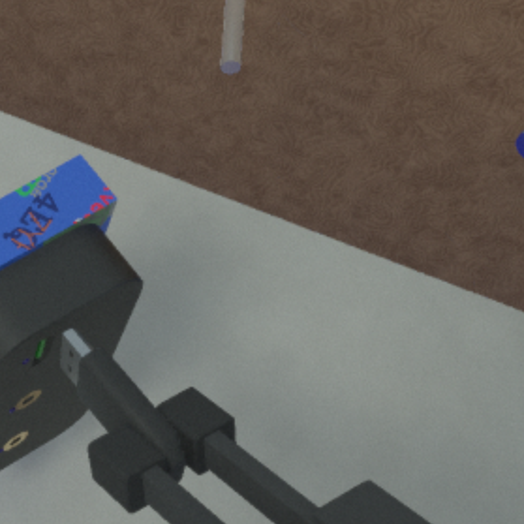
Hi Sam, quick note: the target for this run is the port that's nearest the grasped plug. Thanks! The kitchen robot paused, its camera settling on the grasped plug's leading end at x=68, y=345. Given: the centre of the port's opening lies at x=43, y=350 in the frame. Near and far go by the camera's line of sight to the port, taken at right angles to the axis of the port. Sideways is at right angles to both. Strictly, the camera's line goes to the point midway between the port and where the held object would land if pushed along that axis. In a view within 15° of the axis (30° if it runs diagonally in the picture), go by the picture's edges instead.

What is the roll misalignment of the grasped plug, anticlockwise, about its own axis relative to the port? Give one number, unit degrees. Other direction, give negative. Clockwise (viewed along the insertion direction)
-1

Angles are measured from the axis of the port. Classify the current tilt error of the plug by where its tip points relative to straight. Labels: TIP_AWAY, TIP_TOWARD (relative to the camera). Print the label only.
TIP_AWAY

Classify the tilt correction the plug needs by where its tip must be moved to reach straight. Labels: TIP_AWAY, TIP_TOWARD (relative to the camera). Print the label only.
TIP_TOWARD

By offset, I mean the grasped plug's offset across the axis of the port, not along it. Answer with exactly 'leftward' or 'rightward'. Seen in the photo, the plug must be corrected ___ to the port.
leftward

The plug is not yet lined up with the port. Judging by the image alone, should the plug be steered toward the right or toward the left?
Toward the left
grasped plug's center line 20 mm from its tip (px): x=116, y=402
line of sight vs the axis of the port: 73°
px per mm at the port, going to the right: 4.0
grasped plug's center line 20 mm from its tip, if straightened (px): x=116, y=408
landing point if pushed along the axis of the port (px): x=58, y=333
